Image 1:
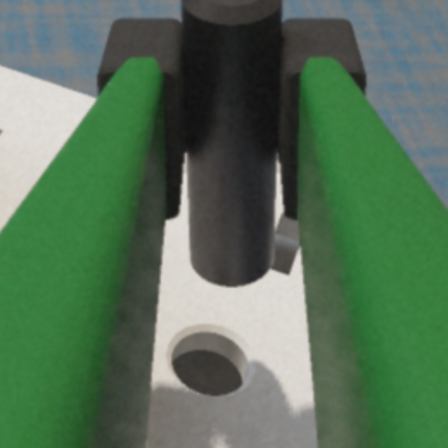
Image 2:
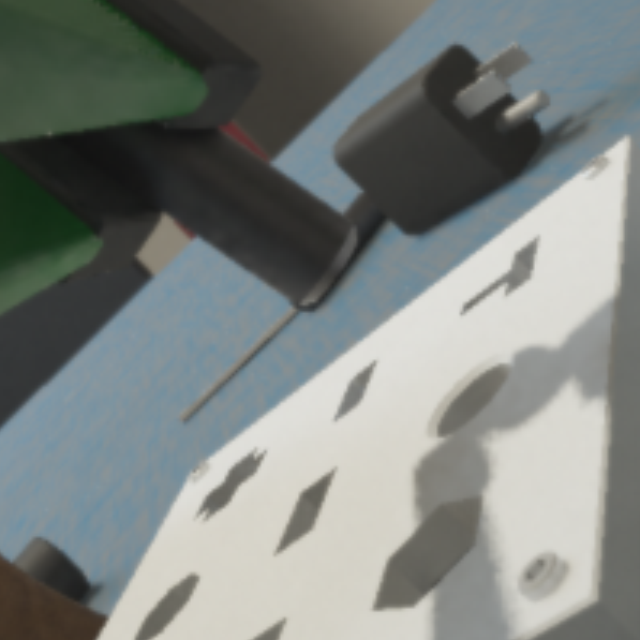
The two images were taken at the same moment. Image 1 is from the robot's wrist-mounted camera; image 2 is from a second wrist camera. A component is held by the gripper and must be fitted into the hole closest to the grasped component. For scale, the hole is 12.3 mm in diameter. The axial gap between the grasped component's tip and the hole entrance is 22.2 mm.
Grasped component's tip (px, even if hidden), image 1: [231, 262]
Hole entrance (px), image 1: [211, 359]
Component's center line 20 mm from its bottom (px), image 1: [231, 159]
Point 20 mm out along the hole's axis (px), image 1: [235, 273]
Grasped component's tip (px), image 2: [334, 270]
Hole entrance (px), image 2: [469, 395]
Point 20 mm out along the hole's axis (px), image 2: [354, 277]
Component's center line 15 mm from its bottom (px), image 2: [231, 198]
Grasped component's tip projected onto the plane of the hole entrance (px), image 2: [462, 401]
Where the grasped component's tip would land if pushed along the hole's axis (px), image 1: [204, 359]

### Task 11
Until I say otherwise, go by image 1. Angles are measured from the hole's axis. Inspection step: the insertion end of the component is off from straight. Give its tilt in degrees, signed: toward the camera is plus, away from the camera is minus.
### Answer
-2°

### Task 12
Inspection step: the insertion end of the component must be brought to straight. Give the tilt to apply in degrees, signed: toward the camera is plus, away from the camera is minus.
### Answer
2°

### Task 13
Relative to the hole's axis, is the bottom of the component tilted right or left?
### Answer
Right

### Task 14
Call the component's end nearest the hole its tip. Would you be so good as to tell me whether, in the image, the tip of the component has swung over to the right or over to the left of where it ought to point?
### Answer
It has swung 11° over to the right.

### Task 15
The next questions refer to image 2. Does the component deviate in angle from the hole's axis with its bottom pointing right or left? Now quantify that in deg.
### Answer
Right, 11°

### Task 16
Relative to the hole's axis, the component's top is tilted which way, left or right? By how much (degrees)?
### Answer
Left, 11°

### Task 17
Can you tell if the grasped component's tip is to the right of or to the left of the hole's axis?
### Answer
Left

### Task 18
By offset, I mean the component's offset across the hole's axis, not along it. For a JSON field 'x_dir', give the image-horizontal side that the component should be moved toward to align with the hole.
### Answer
right
